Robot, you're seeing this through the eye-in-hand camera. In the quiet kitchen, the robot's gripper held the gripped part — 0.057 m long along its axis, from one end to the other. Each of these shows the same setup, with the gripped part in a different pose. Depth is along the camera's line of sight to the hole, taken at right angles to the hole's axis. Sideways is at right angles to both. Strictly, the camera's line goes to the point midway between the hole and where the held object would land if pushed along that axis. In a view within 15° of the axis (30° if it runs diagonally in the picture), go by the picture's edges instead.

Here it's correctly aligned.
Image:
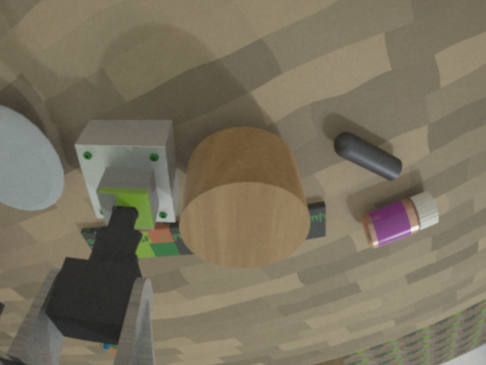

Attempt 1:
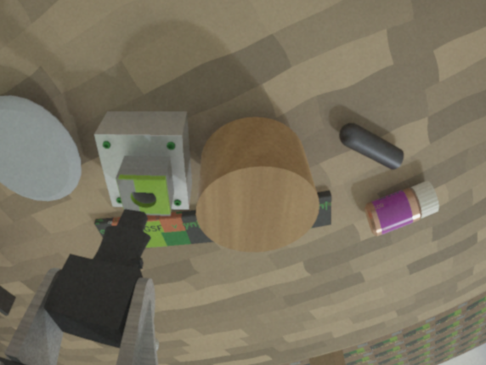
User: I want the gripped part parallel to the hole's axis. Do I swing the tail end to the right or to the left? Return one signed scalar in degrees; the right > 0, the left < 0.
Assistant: 7
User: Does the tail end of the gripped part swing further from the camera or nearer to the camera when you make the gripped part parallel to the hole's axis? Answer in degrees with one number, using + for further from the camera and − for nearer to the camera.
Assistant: -3
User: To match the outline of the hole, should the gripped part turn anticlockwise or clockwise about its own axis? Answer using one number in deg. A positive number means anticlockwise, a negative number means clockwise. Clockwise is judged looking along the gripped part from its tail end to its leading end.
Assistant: 0
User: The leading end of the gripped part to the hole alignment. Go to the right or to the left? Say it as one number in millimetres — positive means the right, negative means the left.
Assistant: 1

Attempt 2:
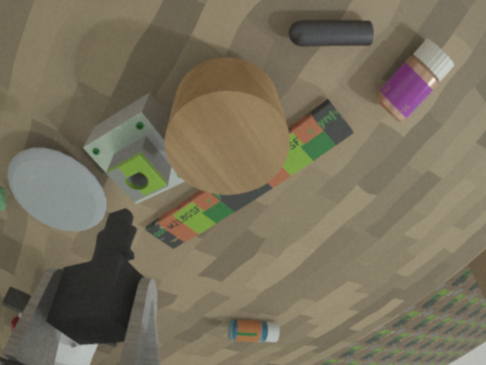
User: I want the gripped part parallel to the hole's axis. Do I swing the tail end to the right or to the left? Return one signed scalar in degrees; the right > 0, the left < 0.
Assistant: -1
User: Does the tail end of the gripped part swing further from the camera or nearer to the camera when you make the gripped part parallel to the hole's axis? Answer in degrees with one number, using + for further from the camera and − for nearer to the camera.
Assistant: 1
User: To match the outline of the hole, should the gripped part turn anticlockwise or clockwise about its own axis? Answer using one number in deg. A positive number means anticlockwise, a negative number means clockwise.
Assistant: 7
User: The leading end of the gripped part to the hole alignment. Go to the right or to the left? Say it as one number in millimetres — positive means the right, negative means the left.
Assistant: 2
